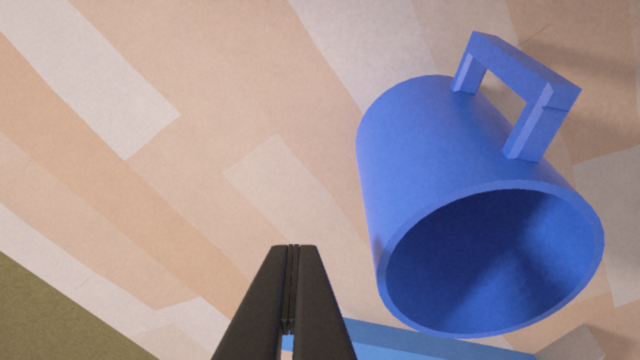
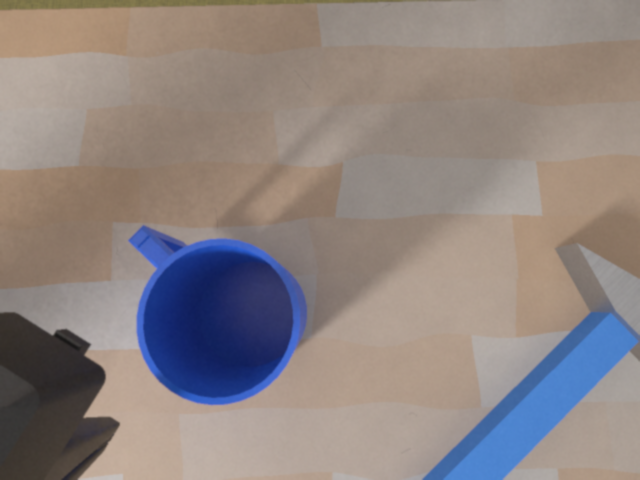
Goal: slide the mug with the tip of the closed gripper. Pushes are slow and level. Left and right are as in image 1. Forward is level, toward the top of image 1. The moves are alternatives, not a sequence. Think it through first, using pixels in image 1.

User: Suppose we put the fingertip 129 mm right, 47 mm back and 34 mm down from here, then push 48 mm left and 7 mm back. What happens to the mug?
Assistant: Center of mass: (448, 174)
Path: (565, 272) to (463, 283)
Looking along the push, its line passes 45 mm left of the center of mass.
Pushing on the left turns it clockwise.
Answer: It slides, and turns clockwise by about 20° (seen from above).

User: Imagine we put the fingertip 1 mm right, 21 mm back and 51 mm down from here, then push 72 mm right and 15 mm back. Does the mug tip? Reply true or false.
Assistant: Center of mass: (448, 174)
Path: (303, 208) to (446, 231)
The push is 59 mm up, and the edge of the base is 41 mm past the center of mass.
Tipping takes table friction over about 0.7, and most tables have less.
Answer: false
